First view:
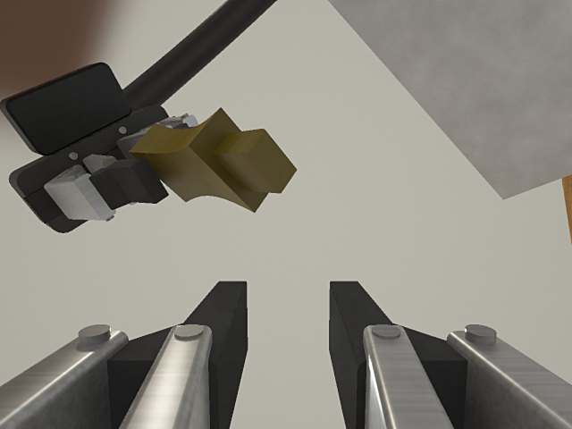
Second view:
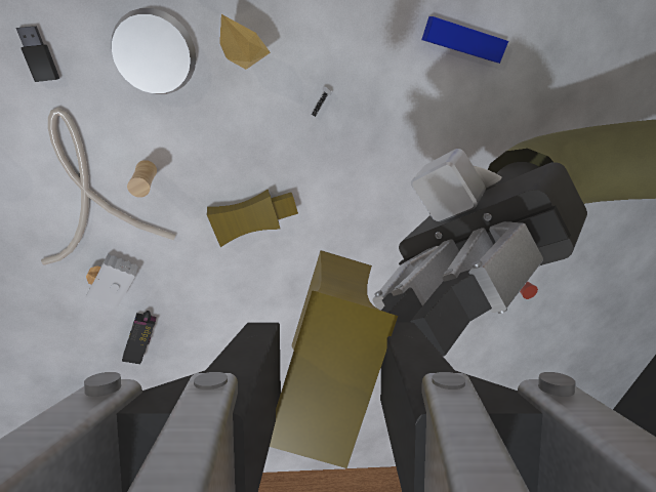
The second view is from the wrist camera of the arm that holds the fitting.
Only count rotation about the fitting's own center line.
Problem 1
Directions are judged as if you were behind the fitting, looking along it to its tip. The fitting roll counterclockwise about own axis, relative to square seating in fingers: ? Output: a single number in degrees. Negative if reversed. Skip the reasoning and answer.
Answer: -17

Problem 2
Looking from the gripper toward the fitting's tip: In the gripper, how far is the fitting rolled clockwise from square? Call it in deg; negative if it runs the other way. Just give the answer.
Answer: 17

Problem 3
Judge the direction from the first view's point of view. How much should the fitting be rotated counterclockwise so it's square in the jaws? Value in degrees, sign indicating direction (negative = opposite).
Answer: -17

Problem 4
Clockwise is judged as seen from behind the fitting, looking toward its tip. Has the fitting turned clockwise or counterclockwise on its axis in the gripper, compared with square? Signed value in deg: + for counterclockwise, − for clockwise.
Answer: -17
